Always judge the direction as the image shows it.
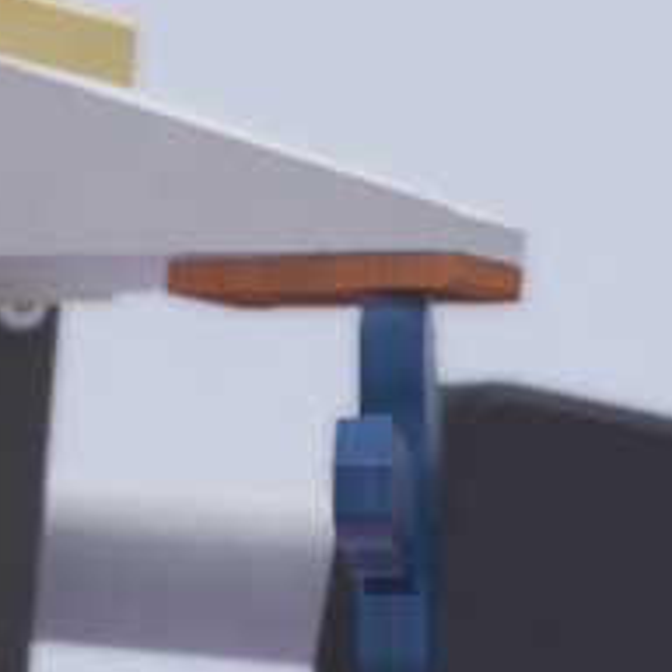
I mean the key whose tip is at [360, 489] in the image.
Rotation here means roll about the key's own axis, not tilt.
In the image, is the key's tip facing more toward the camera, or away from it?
toward
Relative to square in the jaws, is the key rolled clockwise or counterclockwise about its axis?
counterclockwise
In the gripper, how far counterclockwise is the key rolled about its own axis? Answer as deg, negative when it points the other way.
6
